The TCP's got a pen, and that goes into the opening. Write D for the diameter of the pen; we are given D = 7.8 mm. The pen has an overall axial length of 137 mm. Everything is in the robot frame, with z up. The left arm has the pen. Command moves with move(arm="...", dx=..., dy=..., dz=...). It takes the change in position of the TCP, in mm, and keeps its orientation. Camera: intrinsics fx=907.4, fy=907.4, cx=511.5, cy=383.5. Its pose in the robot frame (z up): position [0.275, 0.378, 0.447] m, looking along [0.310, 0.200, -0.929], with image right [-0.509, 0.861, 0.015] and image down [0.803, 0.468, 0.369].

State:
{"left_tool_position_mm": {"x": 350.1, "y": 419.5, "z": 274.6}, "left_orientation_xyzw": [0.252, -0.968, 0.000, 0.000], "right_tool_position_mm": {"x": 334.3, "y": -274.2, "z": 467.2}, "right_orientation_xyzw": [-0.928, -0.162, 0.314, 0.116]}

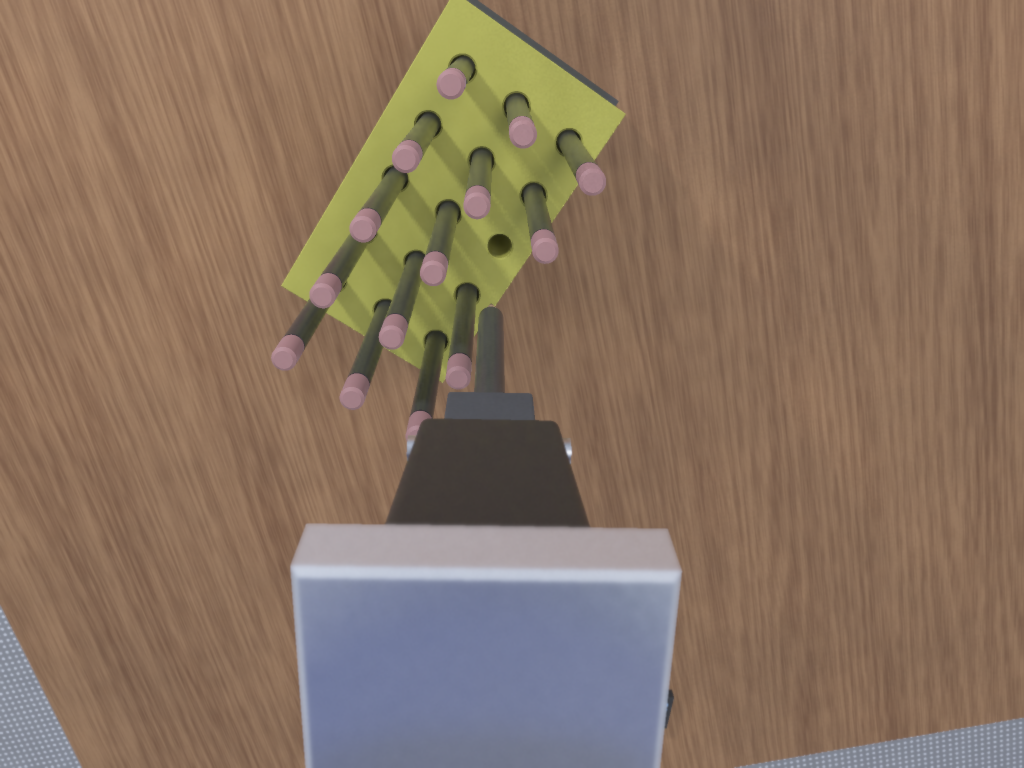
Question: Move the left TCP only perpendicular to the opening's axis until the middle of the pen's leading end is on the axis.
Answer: move(arm="left", dx=-4.6, dy=0.8, dz=0.0)
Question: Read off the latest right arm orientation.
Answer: [-0.928, -0.162, 0.314, 0.116]
